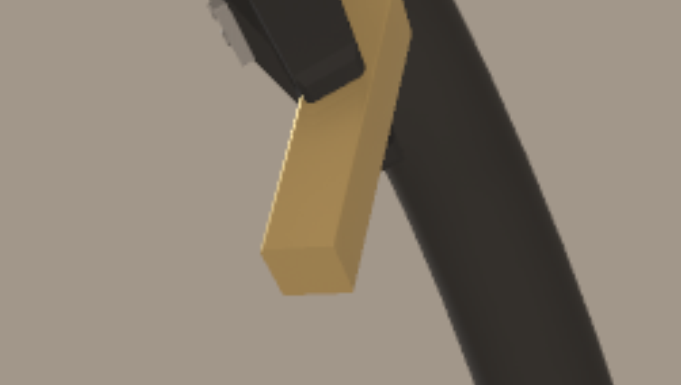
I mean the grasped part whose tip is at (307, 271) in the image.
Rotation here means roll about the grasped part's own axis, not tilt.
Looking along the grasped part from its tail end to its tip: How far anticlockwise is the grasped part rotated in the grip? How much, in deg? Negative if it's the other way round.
+6.1
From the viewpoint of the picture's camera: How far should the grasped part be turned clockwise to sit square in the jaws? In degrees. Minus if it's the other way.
-6.1
